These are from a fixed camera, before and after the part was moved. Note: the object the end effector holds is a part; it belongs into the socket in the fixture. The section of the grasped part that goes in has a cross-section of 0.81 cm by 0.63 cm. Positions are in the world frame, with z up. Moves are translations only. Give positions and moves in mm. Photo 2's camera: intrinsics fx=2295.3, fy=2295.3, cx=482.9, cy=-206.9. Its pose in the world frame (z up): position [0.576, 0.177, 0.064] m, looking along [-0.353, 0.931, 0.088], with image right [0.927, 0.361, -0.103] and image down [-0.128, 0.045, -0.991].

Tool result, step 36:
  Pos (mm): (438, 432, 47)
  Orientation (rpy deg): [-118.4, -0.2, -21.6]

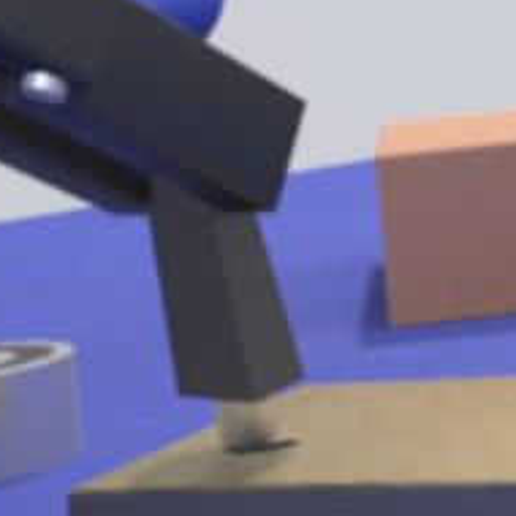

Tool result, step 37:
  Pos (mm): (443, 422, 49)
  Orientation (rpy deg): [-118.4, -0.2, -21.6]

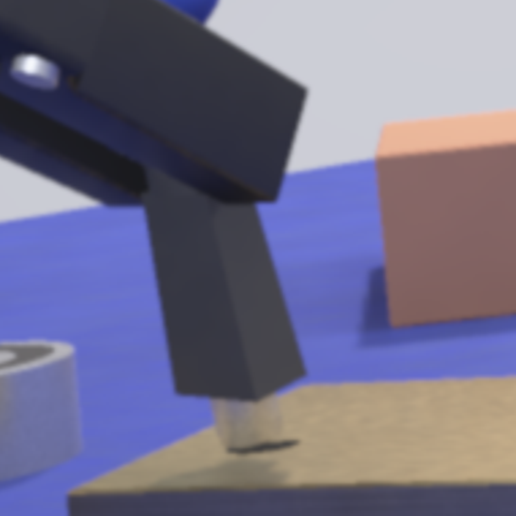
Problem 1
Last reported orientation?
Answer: [-118.4, -0.2, -21.6]

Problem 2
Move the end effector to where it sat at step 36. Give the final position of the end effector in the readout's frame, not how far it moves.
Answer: (438, 432, 47)
